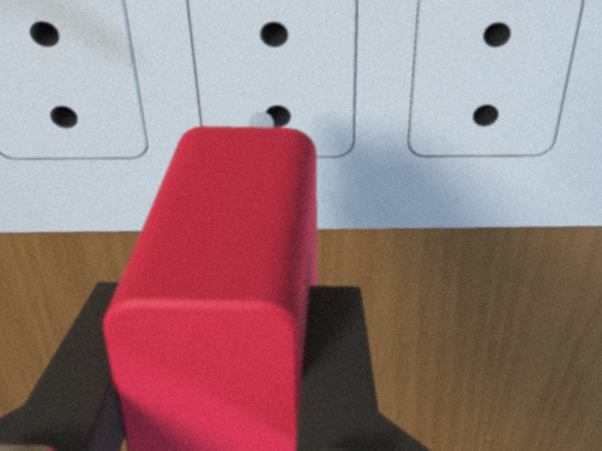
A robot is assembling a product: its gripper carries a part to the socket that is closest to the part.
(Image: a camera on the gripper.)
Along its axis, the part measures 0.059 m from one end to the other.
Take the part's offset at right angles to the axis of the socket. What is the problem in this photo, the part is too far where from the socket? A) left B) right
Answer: A
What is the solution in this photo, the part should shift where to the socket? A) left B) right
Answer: B
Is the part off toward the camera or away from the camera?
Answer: away from the camera
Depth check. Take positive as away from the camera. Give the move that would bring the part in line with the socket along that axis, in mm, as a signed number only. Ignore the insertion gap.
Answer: -7.0
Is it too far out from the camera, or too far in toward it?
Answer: Too far out from the camera, 7.0 mm.
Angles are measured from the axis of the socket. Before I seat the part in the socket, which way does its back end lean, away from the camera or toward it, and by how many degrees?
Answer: Toward the camera, by 4.6 degrees.
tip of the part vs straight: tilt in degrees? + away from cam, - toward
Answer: +4.6°
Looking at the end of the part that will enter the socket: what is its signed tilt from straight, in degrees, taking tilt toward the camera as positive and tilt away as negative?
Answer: -4.6°
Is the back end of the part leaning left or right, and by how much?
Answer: Left, 3.3°
